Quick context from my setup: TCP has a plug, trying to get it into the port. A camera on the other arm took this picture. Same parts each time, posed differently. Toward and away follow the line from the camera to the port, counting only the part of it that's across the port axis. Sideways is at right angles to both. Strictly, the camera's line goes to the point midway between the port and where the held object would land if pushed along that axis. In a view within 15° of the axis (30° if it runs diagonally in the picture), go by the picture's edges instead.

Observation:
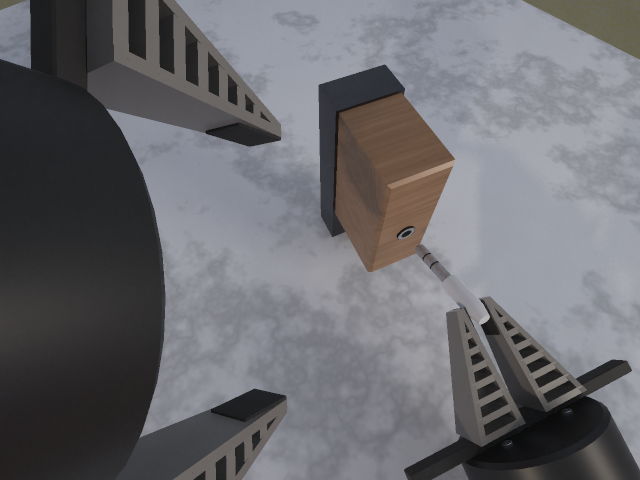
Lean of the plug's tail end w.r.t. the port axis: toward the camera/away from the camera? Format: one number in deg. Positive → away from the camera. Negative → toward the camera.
-16
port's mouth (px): [406, 233]
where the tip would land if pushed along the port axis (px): [408, 232]

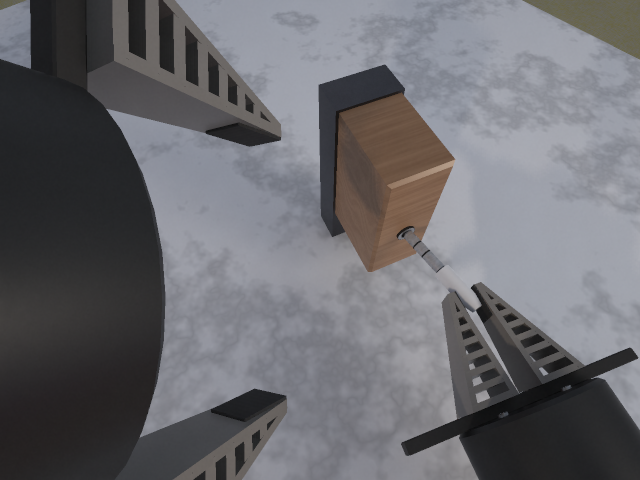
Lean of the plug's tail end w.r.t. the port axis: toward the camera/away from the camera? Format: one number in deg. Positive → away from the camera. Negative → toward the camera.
5
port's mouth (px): [406, 233]
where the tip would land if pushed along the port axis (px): [406, 232]

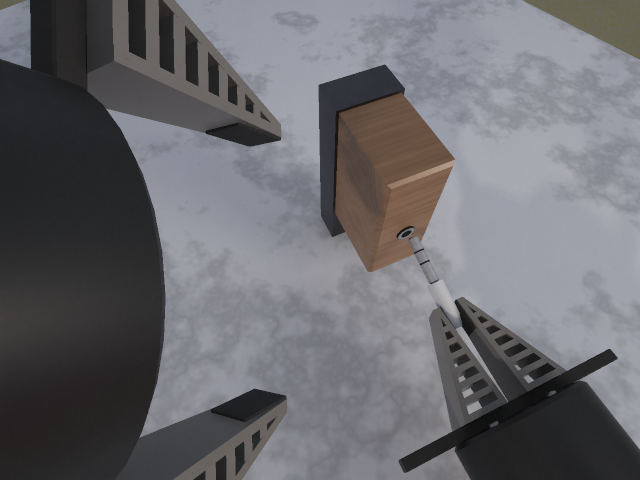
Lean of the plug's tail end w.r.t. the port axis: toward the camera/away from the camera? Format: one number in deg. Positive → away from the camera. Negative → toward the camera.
13
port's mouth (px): [406, 233]
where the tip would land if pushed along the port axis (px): [409, 232]

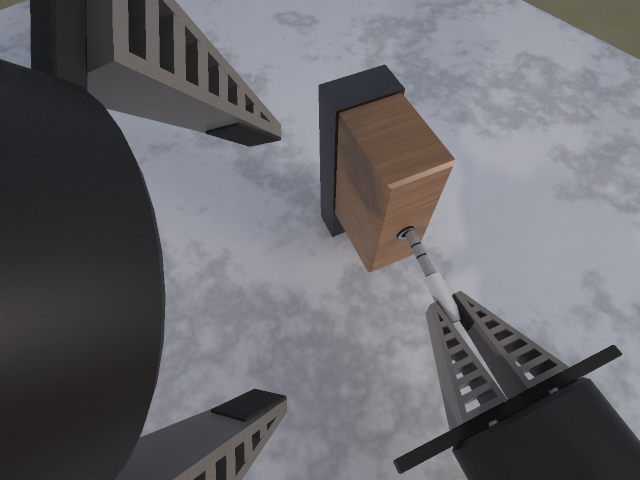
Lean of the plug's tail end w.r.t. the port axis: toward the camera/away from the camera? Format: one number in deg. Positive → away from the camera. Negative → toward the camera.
2
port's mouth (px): [406, 233]
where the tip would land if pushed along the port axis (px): [409, 231]

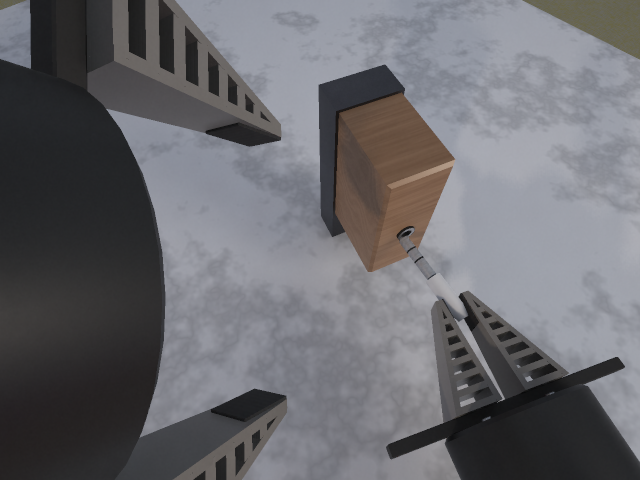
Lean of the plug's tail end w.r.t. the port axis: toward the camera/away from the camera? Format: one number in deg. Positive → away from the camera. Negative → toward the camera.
7
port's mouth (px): [406, 233]
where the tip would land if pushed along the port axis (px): [401, 237]

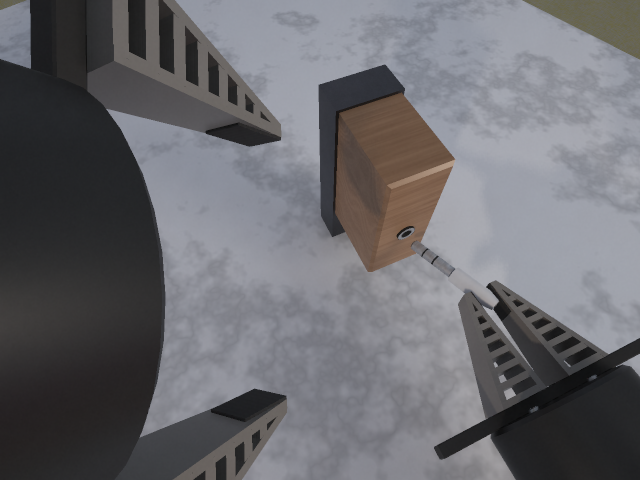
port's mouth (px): [406, 233]
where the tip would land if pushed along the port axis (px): [408, 237]

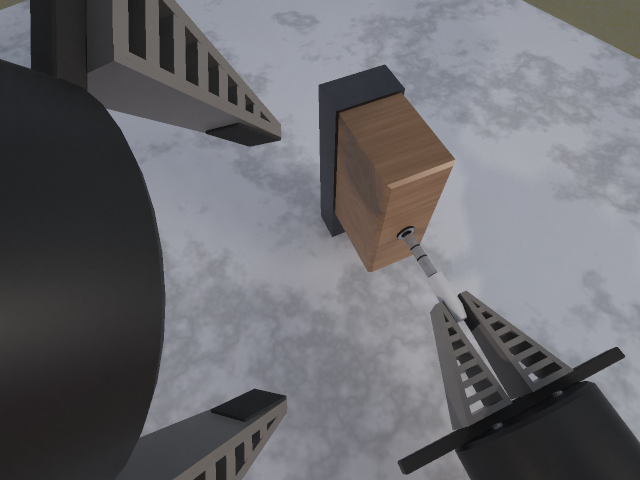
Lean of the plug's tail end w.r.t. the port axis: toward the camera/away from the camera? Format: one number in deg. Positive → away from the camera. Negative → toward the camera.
0
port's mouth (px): [406, 233]
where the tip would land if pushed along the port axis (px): [406, 233]

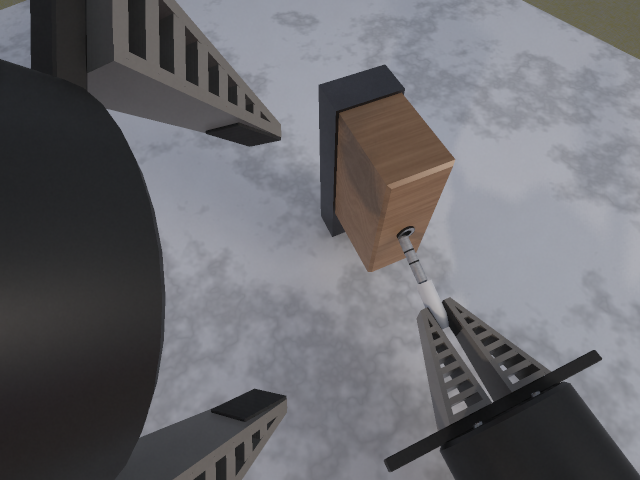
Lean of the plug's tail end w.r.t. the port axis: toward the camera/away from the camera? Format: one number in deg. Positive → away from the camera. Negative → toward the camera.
14
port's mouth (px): [406, 233]
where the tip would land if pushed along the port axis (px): [401, 235]
